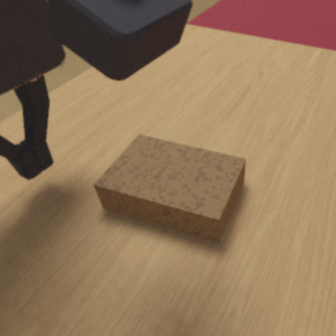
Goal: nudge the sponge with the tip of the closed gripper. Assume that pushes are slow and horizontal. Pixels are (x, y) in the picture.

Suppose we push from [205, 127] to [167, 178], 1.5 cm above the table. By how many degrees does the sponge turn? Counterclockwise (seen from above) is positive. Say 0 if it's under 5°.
12
